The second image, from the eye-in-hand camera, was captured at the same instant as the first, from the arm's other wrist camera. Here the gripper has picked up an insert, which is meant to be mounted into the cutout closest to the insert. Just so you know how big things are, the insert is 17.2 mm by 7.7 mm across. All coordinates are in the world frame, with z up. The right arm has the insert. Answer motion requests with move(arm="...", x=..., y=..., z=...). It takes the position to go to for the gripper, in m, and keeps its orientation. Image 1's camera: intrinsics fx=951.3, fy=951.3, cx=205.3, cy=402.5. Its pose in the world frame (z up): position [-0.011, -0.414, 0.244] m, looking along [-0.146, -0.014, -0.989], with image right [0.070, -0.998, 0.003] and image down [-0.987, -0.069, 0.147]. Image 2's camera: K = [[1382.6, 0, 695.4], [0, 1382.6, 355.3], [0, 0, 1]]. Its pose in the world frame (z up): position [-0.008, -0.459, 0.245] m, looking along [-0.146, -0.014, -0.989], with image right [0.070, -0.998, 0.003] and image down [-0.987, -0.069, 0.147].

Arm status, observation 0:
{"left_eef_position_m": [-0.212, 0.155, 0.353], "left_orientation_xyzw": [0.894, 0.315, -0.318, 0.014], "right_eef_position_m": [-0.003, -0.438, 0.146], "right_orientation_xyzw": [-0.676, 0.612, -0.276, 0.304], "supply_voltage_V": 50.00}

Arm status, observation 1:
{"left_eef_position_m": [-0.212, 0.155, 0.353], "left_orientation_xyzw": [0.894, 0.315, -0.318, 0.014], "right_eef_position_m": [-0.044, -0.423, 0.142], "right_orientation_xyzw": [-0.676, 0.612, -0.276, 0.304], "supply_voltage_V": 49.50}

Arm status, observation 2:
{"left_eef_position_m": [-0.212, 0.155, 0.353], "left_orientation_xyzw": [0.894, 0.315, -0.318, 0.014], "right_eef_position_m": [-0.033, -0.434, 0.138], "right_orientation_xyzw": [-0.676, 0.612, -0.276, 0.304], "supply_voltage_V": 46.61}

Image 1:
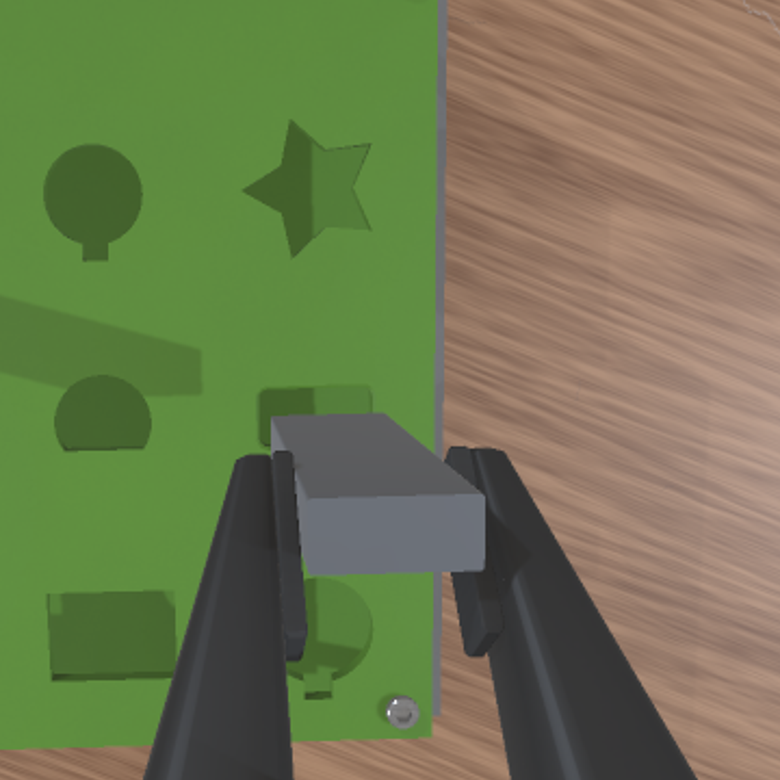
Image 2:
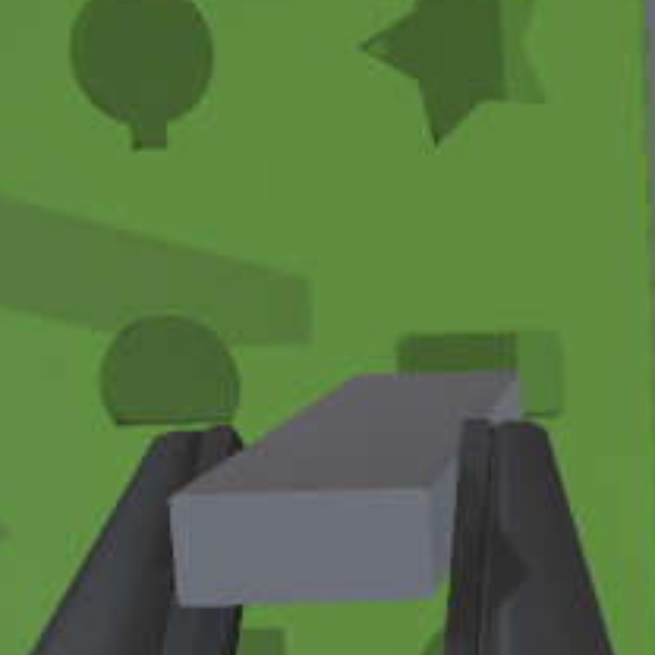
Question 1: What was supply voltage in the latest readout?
46.61 V

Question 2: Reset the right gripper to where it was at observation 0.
move(arm="right", x=-0.003, y=-0.438, z=0.146)

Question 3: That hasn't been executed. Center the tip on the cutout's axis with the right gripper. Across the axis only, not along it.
move(arm="right", x=-0.033, y=-0.435, z=0.138)
